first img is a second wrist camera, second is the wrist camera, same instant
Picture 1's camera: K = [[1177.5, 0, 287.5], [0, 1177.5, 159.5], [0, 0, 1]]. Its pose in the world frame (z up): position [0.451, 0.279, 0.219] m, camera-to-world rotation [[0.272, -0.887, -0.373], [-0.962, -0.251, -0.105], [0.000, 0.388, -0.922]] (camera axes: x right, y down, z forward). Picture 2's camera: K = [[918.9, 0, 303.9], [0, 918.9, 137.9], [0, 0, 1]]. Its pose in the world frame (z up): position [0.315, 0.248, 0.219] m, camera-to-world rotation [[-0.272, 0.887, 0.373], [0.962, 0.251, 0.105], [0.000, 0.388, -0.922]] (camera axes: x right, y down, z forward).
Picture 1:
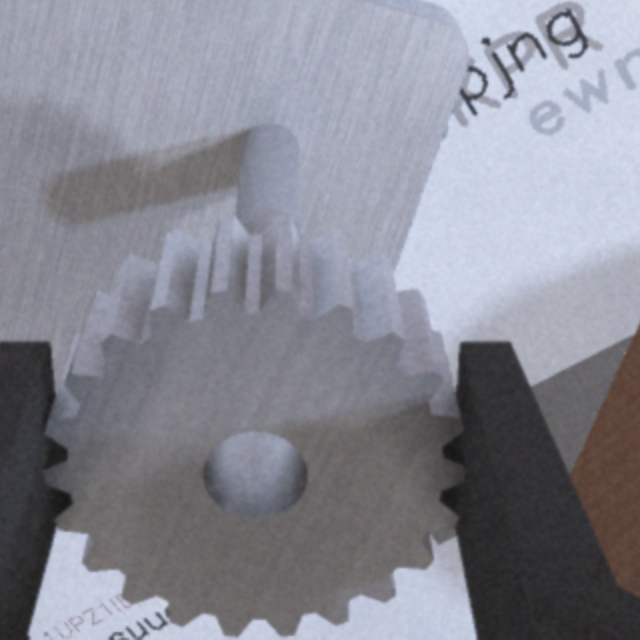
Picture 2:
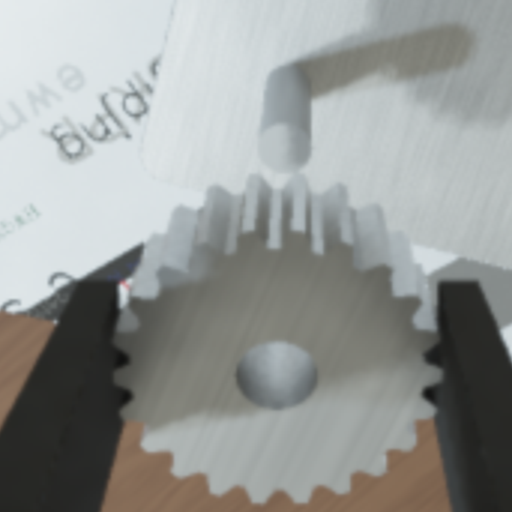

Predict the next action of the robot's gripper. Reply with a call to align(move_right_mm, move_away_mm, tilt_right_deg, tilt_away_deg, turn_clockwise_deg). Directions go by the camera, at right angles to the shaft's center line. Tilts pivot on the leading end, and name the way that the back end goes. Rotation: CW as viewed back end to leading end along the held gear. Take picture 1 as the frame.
align(0.3, 4.4, 0, 0, 0)
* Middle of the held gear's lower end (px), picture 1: (259, 384)
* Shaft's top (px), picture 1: (267, 239)
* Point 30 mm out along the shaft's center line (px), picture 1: (263, 353)
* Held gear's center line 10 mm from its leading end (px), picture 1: (257, 441)
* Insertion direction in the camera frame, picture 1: [0.00, -0.39, 0.92]
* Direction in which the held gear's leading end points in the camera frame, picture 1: [0.00, -0.39, 0.92]
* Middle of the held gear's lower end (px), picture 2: (279, 305)
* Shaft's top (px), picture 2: (284, 149)
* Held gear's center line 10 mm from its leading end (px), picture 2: (278, 350)
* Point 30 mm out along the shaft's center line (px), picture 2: (280, 230)
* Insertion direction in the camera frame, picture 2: [0.00, -0.39, 0.92]
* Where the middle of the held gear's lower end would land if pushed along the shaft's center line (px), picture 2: (285, 171)
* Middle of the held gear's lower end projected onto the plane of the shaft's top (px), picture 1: (266, 210)
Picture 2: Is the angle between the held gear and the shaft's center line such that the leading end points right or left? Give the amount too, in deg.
0°
